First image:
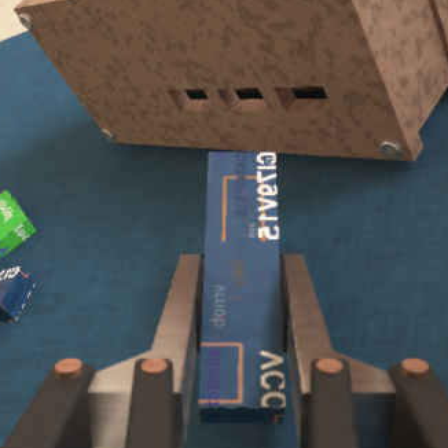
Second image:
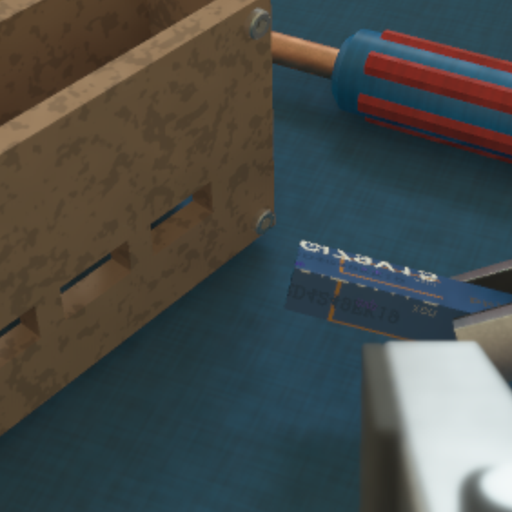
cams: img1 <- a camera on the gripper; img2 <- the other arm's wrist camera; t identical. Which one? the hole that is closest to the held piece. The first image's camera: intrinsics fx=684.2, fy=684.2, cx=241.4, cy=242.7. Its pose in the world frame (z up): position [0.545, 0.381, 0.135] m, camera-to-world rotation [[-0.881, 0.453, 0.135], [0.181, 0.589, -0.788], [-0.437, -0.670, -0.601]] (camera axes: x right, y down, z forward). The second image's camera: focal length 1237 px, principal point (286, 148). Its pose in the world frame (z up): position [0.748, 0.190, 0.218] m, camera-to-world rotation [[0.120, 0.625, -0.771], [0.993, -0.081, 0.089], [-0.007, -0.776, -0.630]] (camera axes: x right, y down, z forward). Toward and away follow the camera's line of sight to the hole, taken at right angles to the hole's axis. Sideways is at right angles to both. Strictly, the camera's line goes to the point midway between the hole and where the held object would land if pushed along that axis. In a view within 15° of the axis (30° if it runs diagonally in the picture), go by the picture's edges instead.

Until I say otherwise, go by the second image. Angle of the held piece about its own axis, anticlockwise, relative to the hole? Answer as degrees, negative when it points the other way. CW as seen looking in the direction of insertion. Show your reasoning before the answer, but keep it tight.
Across its tip, its midline runs from (287, 293) to (297, 253)
Matched to the hole, that would run from (288, 287) to (296, 259)
So it's rolled about 29° clockwise
So: -29
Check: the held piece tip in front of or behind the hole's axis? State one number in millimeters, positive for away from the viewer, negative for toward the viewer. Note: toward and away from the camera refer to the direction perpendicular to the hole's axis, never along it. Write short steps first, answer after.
The second image: tip at (292, 273), hole at (182, 218)
The first image: tip at (241, 163), hole at (303, 99)
Let g be the gap along the axis, d the offset away from the second image's camera, and s the offset downward in the second image
s ≈ -2.4 mm
In the second image it looks 26.0 mm out along the axis: 0.83 g + 0.55 d = 26.0
In the first image it looks -2.8 mm across the axis (right is positive): 1.0 d - 0.02 s = -2.8
Solving: g = 33.2 mm, d = -2.8 mm
So: -2.8
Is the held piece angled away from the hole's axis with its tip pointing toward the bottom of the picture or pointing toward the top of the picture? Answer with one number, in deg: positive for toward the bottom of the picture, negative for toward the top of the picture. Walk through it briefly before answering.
Tip at (292, 273)
30 mm back along its center line: (429, 308)
If it were straight, that would be at (405, 343)
The difference has a component of 43.5 px toward the top of the picture
At about 4.87 px/mm, that's 43.5 / 4.87 = 8.9 mm
Its back end leans asin(8.9 / 30) = 17° that way, so its tip points toward the bottom of the picture
So: 17
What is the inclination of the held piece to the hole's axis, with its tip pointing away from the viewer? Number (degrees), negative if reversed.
-28
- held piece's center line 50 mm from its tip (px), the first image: (241, 314)
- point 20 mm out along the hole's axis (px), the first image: (270, 142)
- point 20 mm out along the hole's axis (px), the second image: (246, 258)
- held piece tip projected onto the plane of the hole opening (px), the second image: (182, 205)
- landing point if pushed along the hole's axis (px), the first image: (299, 90)
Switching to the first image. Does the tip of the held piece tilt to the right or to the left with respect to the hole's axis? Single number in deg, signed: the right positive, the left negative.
-27
